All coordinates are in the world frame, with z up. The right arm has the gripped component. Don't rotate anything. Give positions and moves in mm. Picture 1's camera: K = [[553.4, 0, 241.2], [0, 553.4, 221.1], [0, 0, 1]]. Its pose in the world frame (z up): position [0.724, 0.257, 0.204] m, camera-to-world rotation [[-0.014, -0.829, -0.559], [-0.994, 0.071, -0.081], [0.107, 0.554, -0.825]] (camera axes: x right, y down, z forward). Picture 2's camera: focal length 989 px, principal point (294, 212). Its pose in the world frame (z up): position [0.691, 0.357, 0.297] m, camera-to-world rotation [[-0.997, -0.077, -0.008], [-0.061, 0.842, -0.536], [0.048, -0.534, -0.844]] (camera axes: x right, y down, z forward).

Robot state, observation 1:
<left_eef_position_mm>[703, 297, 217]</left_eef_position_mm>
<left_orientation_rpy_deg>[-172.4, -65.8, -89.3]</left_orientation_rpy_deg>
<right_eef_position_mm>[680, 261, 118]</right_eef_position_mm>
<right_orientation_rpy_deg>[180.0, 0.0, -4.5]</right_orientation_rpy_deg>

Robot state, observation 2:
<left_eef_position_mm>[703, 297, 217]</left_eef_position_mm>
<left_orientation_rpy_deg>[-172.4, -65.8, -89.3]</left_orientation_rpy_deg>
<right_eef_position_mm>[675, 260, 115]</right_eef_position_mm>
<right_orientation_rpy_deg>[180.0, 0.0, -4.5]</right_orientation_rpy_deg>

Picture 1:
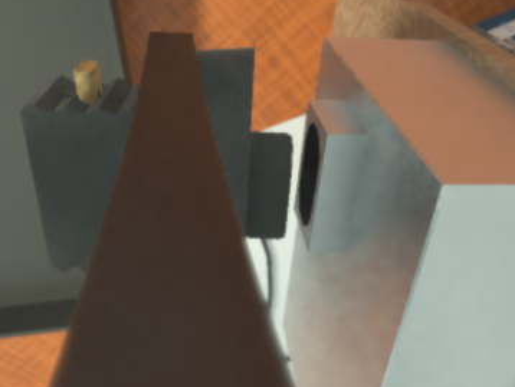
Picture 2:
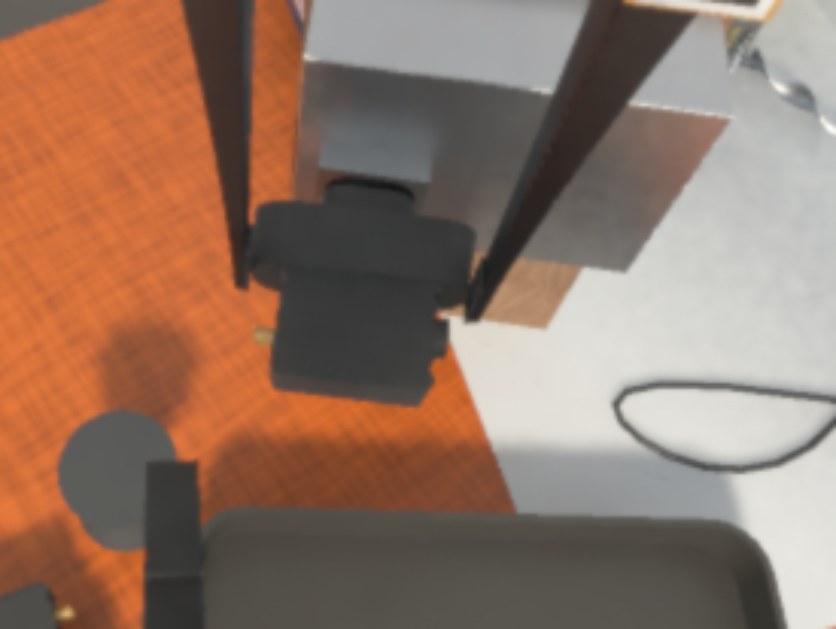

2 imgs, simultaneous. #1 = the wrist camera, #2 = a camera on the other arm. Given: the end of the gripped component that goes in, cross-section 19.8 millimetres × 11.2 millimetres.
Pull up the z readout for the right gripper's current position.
115

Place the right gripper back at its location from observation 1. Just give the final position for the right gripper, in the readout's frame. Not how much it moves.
[680, 261, 118]

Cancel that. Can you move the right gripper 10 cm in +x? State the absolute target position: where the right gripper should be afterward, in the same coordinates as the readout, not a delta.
[775, 260, 115]

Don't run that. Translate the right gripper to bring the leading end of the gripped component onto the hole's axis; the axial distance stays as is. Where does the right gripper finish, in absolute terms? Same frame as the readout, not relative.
[674, 260, 109]
